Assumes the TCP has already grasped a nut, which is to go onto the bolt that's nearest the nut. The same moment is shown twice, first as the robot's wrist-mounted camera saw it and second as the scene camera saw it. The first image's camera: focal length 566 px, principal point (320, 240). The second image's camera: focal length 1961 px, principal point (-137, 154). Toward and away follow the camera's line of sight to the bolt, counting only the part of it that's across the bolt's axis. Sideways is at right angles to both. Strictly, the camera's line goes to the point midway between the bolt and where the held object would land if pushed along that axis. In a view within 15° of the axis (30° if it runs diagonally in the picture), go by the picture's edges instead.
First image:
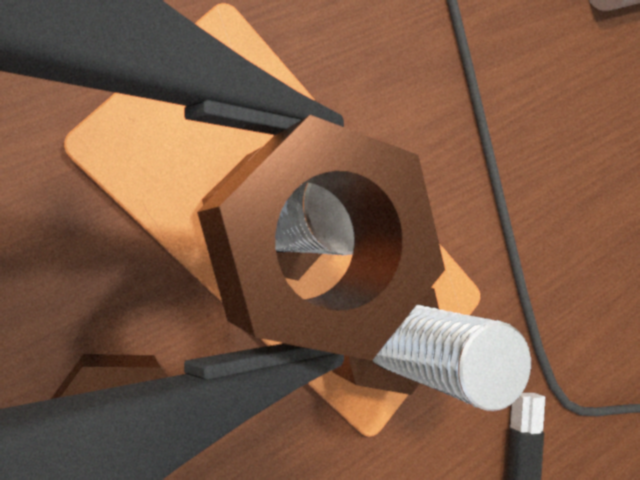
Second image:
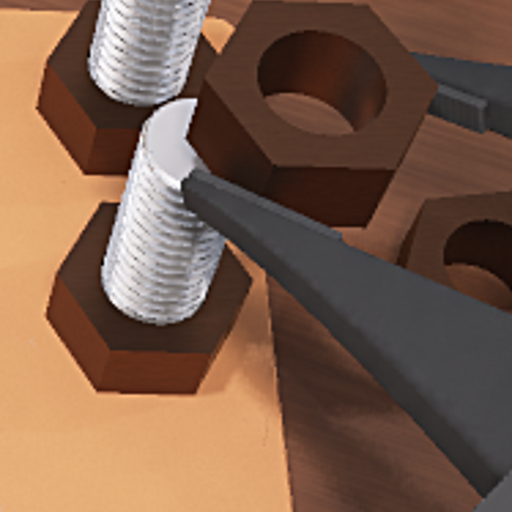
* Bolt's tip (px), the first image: (351, 204)
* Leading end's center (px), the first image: (300, 240)
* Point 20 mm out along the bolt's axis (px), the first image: (394, 199)
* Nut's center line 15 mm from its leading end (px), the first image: (329, 240)
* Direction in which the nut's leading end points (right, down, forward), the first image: [-0.38, 0.00, 0.92]
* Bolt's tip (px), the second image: (200, 142)
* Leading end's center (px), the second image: (297, 143)
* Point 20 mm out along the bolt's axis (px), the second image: (220, 84)
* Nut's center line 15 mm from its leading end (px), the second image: (315, 98)
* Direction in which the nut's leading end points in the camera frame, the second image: [-0.04, 0.56, 0.83]
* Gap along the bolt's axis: 8.9 mm
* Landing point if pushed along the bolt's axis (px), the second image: (286, 168)
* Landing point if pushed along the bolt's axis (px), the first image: (287, 240)
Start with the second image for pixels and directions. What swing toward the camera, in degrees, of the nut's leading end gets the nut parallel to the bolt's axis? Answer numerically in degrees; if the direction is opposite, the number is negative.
0
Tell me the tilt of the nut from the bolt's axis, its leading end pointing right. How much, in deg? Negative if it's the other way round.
0
